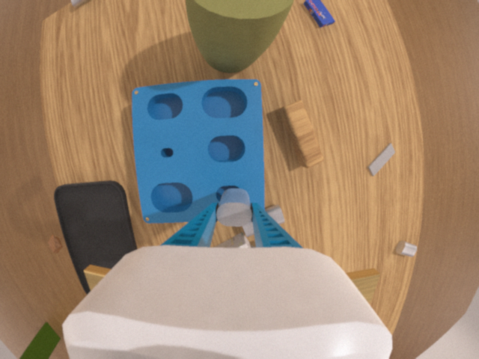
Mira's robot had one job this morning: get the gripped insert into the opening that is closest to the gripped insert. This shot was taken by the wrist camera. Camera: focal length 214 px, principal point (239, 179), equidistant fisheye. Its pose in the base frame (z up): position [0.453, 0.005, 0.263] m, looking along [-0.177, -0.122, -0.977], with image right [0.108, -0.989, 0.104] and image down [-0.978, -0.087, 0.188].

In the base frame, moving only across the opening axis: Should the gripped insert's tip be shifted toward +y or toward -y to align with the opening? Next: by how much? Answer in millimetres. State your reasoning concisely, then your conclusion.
Move to the right ≈ -5.6 mm, along [0.34, -0.94, 0.00]
Move further from the camera ≈ -1.6 mm, along [-0.94, -0.34, 0.00]
y: -5.6 × -0.94 + -1.6 × -0.34 = 5.8 mm
Answer: 5.8 mm +y

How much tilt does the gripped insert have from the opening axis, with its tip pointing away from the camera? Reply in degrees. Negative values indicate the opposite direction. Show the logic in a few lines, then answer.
If it were straight, the gripped insert would be seen about 17° from end-on
It's seen about 14° from end-on
Its back end leans 17 - 14 = 3° nearer to the camera, so its tip points further from the camera
Answer: 3

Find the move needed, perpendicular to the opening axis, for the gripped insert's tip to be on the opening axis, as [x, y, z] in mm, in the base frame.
[-0.4, 5.8, 0.0]

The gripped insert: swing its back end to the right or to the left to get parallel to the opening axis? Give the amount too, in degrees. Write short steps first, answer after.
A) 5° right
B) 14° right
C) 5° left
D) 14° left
Tip at (235, 197)
50 mm back along its center line: (234, 213)
If it were straight, that would be at (240, 215)
The difference has a component of 6.0 px to the left
At about 1.29 px/mm, that's 6.0 / 1.29 = 4.7 mm
Its back end leans asin(4.7 / 50) = 5° that way, so its tip points to the right
Answer: A

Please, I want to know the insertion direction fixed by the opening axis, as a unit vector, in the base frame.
[0.00, 0.00, -1.00]

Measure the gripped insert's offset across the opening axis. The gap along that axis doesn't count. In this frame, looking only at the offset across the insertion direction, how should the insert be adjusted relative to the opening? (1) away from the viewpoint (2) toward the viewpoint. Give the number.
2

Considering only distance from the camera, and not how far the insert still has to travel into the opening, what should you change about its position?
Move it closer to the camera

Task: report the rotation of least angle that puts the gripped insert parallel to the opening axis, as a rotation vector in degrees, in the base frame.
[6, -1, 0]
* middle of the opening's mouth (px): (228, 194)
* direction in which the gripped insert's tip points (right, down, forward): [0.00, -0.16, 0.99]
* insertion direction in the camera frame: [-0.10, -0.19, 0.98]
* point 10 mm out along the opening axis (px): (229, 197)

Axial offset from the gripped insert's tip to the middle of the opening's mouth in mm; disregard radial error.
Hard to tell at this size: probably 6 to 29 mm. A closer look would help.
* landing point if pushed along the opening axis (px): (234, 194)
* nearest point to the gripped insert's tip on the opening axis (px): (229, 197)
